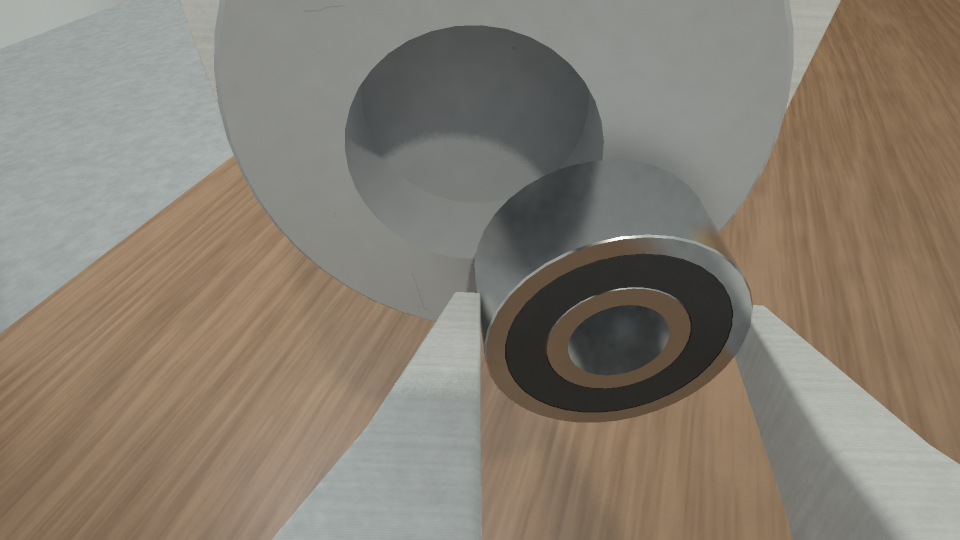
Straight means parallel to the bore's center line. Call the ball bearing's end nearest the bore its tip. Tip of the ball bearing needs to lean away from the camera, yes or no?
Yes
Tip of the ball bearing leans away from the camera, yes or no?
No
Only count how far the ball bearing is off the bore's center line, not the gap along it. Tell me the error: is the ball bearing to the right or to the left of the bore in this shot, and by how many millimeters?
To the right, 20 millimeters
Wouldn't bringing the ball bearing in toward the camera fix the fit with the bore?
Yes
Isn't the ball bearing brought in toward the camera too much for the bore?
No
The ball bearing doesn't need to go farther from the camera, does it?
No, it doesn't.
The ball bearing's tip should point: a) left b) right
b
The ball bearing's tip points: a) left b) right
a
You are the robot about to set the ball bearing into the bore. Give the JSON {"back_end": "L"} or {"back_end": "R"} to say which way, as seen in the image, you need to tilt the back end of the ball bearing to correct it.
{"back_end": "L"}
